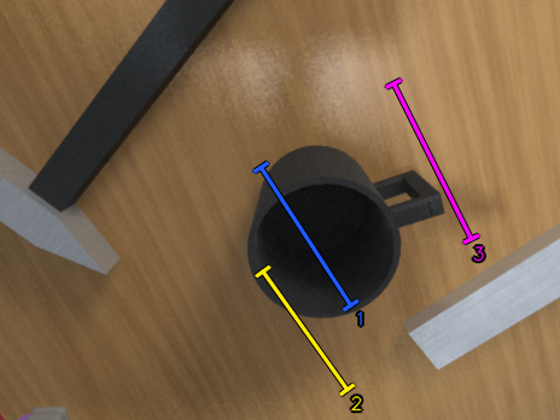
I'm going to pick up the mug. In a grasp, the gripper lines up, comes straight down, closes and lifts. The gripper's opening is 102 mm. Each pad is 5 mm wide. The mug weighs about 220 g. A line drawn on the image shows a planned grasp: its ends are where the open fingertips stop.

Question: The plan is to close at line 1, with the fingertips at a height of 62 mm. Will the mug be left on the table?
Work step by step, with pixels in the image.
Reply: Open fingertips: (260, 167) and (350, 305)
Way in: clear.
The fingers overlap it by 28 mm from their tips.
Width at the pads: 77 mm
Once gripped, the pads press on it about 10° from head-on.
Weight: about 220 g
Center of mass: (327, 216), 15 mm horizontally from the middle of where it's gripped
The pads can hold that.
Answer: No.
